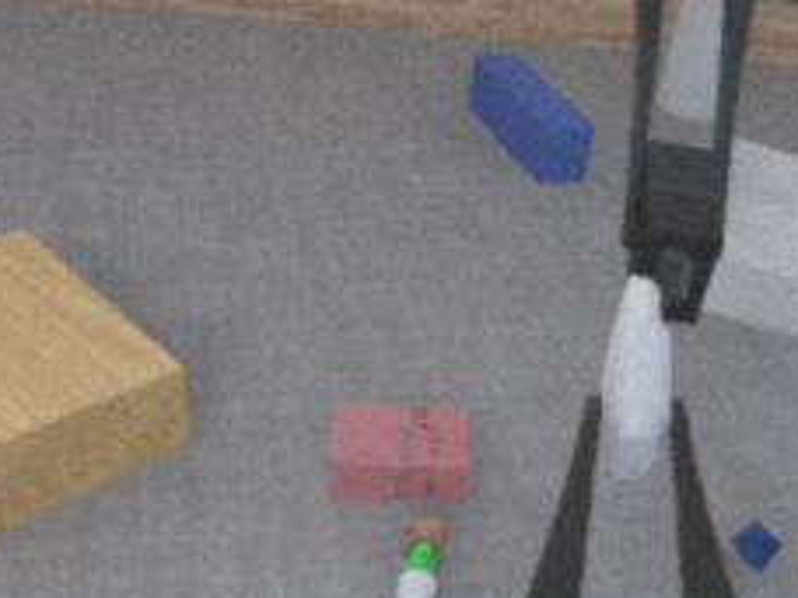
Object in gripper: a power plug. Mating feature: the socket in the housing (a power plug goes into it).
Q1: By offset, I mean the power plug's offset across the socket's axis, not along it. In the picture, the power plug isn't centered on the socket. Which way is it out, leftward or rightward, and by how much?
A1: Leftward, 8.3 mm
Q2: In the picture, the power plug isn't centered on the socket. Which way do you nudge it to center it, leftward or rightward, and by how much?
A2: Rightward, 8.3 mm
